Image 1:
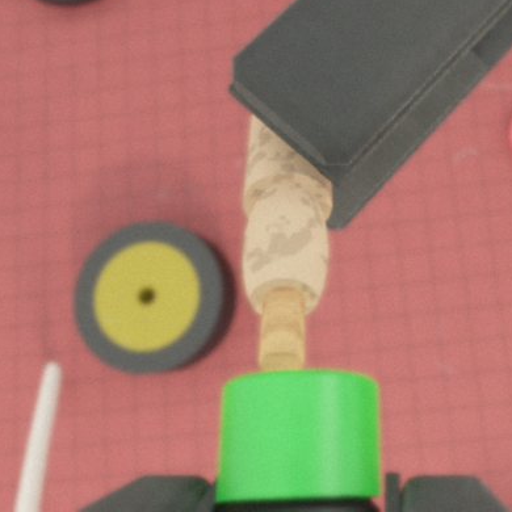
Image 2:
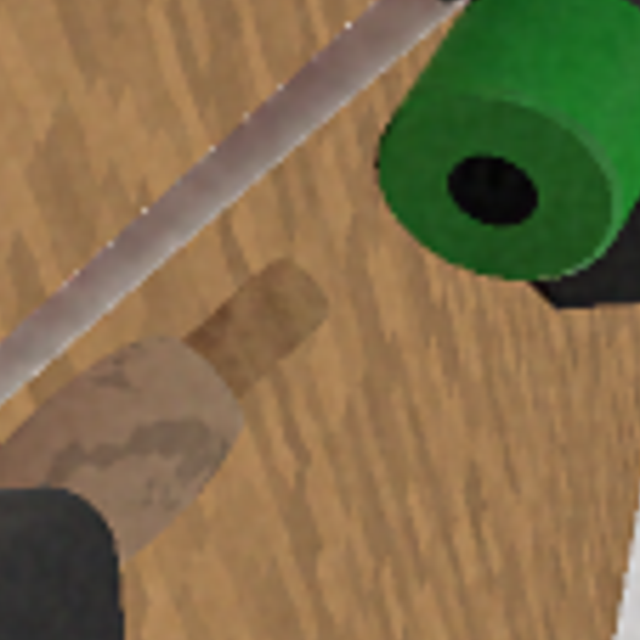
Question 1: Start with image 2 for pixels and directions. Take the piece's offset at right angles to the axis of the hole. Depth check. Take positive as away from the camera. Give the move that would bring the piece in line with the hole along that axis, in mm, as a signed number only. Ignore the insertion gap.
-9
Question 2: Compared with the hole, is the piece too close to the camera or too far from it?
Too far
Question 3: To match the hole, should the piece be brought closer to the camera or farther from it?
Closer
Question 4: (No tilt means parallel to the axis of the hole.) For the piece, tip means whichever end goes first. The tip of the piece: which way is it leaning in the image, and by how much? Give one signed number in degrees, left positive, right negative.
-15°
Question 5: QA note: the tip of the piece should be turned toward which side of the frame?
Left
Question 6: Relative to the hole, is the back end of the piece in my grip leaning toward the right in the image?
No
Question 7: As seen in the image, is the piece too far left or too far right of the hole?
Too far left
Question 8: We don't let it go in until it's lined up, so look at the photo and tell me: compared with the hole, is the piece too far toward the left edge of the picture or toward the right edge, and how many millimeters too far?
Toward the left edge, 6 mm
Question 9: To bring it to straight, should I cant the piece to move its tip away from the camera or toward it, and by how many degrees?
Tip away from the camera, 16°
